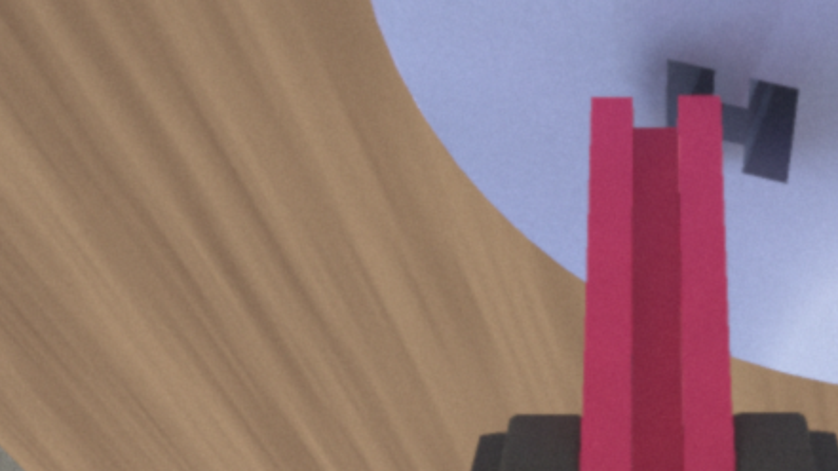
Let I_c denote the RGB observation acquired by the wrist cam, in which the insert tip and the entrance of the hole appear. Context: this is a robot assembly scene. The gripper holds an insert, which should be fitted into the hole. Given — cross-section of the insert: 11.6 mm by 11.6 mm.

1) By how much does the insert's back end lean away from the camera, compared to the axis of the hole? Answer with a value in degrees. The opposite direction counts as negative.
-5
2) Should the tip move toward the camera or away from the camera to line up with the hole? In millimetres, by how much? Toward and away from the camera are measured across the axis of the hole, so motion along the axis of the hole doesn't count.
Toward, 1.8 mm
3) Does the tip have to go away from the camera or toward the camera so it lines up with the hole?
Toward
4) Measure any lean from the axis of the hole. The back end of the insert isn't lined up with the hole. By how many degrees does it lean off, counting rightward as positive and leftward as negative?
+17°
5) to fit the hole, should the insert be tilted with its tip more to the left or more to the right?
right
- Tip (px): (655, 137)
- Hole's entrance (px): (729, 123)
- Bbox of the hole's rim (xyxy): [665, 61, 799, 180]
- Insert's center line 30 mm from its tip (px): (657, 403)
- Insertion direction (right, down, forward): [0.32, -0.82, 0.47]
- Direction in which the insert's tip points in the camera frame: [0.01, -0.86, 0.51]
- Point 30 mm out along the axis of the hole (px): (627, 374)
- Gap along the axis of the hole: 3.5 mm
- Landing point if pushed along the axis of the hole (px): (667, 110)
